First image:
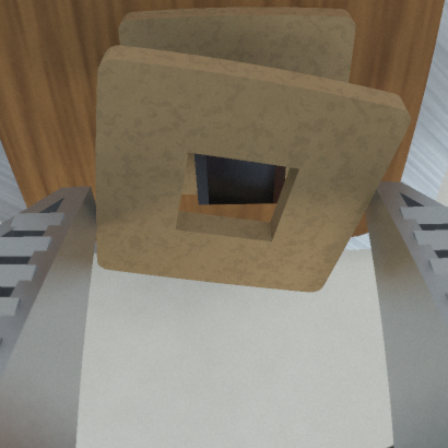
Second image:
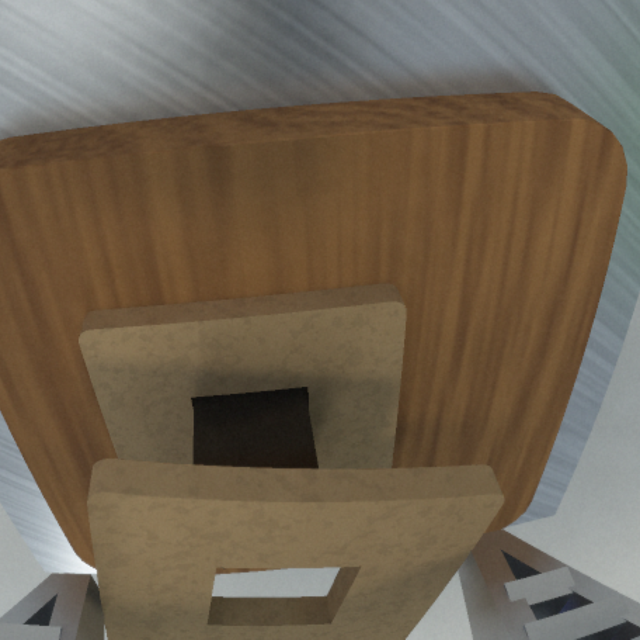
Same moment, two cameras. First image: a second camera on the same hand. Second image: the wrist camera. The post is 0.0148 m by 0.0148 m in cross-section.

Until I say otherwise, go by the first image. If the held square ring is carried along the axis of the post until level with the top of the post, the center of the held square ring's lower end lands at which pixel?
(233, 170)

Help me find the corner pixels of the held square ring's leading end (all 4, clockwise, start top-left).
(105, 42), (406, 95), (316, 275), (101, 250)

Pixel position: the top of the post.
(241, 180)

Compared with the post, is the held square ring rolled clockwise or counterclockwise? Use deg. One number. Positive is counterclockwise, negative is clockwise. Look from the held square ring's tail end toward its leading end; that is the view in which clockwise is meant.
-11.8

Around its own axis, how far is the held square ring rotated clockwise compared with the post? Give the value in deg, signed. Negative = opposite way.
11.8

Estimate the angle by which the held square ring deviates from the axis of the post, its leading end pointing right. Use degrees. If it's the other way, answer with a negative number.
0.0

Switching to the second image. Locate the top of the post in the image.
(263, 544)

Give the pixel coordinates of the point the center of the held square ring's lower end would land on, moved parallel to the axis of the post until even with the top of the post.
(274, 551)

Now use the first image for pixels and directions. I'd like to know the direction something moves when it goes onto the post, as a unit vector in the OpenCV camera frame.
[0.01, -0.72, 0.69]

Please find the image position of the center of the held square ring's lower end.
(233, 181)

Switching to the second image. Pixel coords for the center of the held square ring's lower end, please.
(276, 569)

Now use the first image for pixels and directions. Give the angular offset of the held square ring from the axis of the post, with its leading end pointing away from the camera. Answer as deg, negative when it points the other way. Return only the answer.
0.0

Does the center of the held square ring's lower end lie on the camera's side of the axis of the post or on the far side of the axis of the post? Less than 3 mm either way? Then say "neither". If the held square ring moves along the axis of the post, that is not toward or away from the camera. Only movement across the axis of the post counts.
neither

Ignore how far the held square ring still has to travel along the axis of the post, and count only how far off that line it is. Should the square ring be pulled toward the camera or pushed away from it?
pushed

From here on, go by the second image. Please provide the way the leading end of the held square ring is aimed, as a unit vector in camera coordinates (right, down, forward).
[-0.07, -0.48, 0.88]

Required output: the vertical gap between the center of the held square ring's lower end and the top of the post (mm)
2.6 mm

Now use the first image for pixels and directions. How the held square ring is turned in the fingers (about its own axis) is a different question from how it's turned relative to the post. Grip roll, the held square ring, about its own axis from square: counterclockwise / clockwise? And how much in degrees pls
Clockwise, 11.8 degrees

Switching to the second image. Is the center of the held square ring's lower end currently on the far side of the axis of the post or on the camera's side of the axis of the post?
Far side
